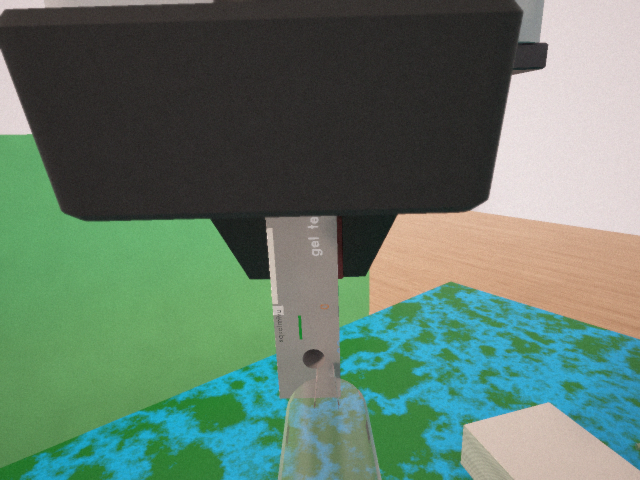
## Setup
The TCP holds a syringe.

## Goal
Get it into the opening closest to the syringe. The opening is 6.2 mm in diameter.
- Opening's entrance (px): (313, 358)
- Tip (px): (325, 367)
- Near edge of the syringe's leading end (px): (325, 359)
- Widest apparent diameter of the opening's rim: 22 px
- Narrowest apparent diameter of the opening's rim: 19 px
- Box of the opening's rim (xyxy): [302, 349, 324, 368]
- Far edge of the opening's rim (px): (313, 368)
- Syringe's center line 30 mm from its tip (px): (328, 446)
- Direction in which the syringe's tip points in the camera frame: [-0.02, -0.19, 0.98]
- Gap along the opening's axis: 2 mm
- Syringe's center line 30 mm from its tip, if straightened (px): (325, 460)
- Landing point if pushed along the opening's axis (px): (325, 362)

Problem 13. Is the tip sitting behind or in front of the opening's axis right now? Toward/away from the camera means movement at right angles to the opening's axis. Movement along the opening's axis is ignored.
Behind

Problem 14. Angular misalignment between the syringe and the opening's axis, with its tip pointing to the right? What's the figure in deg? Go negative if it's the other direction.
-1

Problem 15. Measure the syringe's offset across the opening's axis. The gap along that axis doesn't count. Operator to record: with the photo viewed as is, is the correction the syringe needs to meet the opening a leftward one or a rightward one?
Leftward

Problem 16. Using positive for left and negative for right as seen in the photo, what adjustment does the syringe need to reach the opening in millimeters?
+3 mm

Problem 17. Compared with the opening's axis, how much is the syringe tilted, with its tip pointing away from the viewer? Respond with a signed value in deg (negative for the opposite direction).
6

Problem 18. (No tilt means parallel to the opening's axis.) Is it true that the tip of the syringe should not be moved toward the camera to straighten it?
No
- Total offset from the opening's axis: 3 mm
